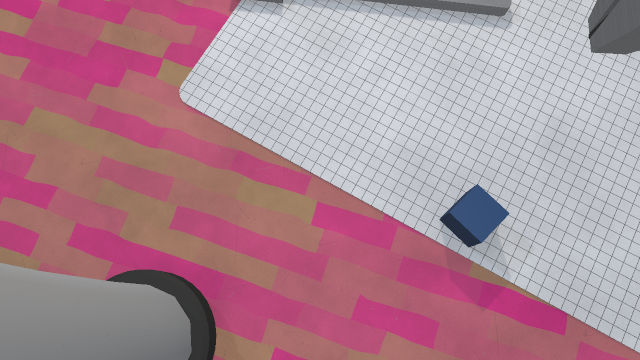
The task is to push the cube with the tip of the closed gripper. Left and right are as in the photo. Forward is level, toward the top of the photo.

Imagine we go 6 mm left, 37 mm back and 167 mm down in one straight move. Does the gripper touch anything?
Yes
